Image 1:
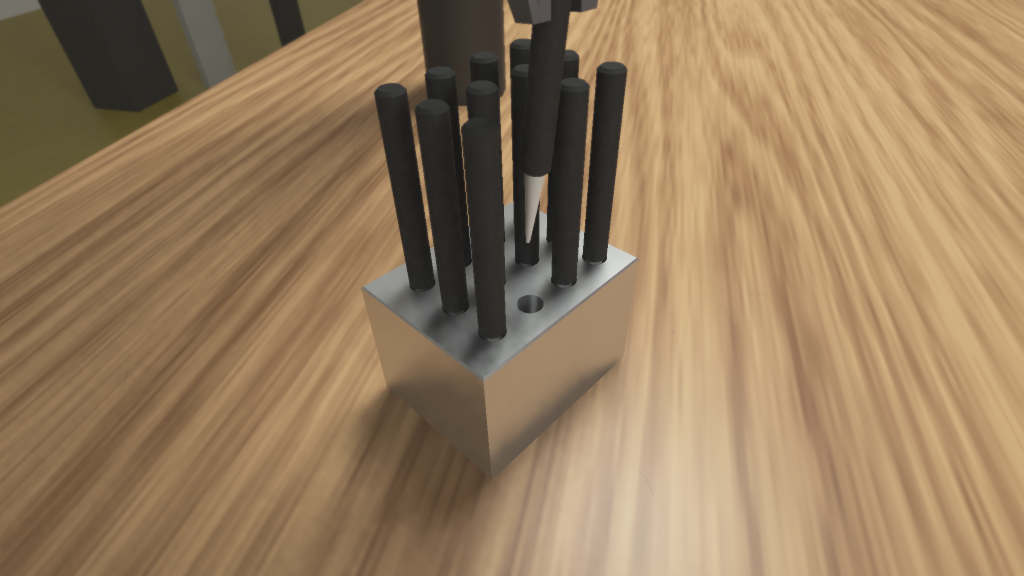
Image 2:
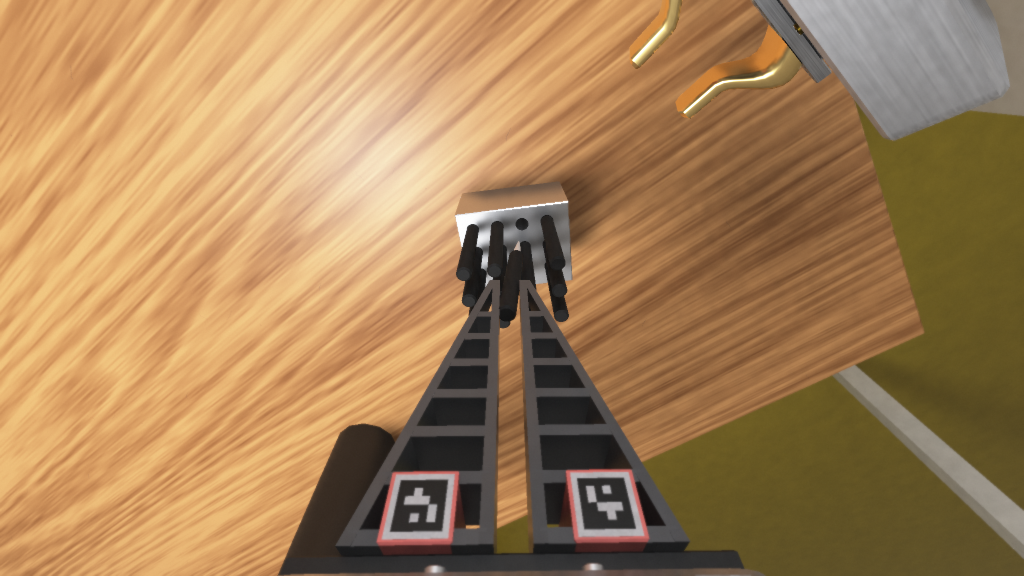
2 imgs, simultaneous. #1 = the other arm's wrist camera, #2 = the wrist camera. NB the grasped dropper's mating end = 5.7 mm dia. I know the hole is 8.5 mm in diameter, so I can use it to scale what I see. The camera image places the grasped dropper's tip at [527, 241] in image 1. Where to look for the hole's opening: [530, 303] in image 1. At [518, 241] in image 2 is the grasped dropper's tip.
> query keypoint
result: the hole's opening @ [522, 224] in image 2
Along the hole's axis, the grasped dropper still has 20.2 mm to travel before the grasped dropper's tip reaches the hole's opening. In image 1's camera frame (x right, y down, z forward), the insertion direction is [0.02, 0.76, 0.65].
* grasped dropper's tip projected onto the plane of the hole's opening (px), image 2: [517, 230]
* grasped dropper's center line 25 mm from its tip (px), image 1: [535, 163]
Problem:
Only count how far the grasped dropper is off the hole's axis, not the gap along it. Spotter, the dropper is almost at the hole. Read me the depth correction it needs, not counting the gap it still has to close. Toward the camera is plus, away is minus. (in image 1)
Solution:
+4.8 mm
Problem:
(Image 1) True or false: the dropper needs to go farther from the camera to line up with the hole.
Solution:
False
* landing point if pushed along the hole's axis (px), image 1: [528, 293]
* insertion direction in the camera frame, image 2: [-0.01, -0.49, 0.87]
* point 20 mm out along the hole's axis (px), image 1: [529, 252]
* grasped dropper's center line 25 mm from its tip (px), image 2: [516, 257]
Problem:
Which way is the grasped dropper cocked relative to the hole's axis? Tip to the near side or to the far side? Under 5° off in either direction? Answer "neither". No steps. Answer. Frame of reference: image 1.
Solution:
neither
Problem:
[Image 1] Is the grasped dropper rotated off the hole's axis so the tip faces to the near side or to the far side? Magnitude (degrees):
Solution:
near side, 2°
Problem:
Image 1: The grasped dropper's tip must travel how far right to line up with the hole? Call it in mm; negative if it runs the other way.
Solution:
0.6
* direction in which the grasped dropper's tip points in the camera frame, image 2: [0.07, -0.46, 0.89]
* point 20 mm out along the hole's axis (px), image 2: [523, 235]
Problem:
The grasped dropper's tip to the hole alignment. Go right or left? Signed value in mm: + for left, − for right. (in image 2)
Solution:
-3.0
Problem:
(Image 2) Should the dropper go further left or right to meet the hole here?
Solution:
right
